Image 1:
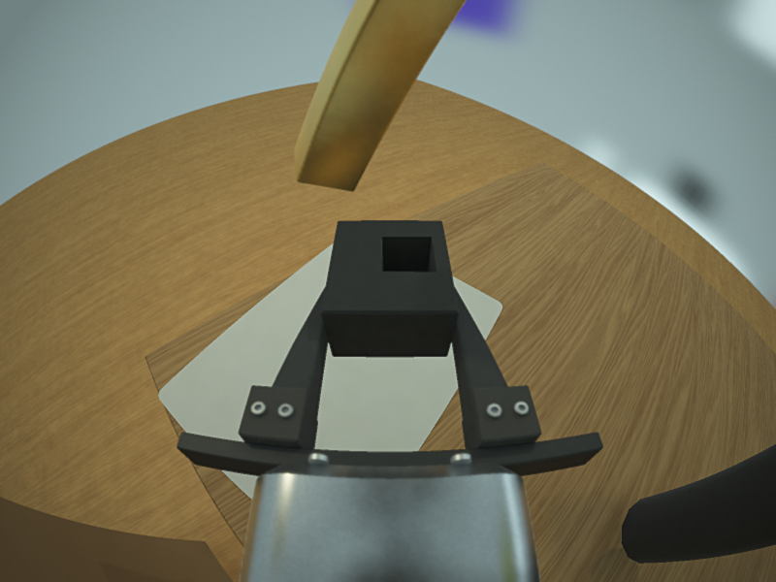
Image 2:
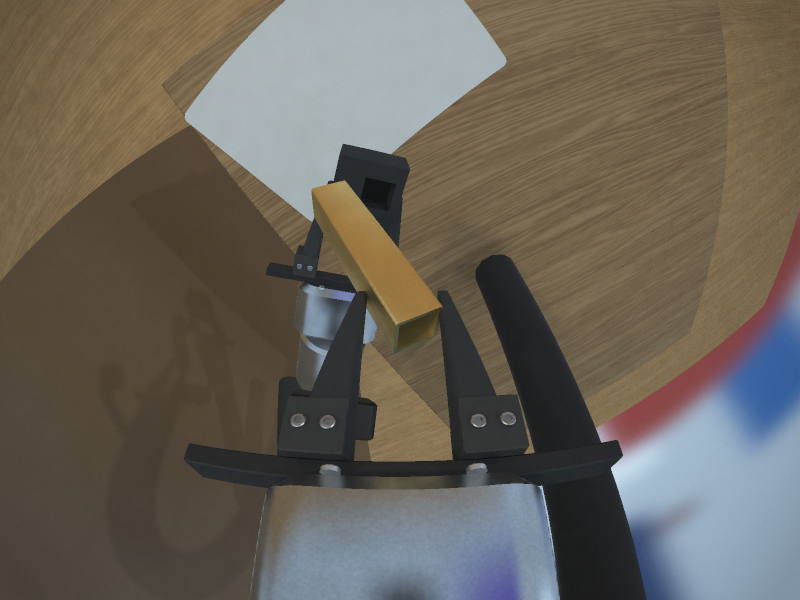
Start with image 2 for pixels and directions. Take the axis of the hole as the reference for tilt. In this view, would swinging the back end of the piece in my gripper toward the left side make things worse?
No
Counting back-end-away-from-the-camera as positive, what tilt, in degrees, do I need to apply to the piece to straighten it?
-9 degrees
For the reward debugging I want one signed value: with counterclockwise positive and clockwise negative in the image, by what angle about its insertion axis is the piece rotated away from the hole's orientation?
15°
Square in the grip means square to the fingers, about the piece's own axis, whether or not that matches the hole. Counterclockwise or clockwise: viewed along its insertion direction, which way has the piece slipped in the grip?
It has slipped clockwise in the grip.
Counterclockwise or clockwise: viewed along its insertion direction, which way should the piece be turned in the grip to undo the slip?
It should be turned counterclockwise in the grip.
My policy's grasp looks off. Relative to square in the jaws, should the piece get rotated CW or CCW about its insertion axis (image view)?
CCW
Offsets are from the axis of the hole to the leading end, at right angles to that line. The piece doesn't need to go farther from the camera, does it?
Yes, it does.
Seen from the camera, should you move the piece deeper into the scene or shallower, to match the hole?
Deeper
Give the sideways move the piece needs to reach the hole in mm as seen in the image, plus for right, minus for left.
+28.2 mm
